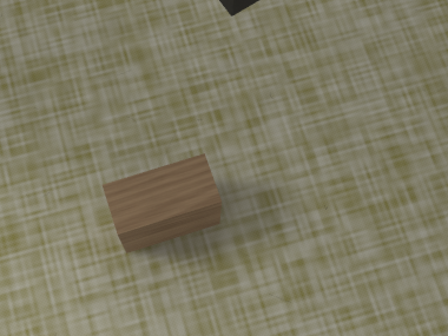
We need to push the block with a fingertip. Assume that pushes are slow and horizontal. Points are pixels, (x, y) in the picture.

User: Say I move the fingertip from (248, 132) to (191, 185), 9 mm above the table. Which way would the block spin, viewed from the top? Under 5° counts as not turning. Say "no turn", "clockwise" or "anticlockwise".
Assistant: no turn
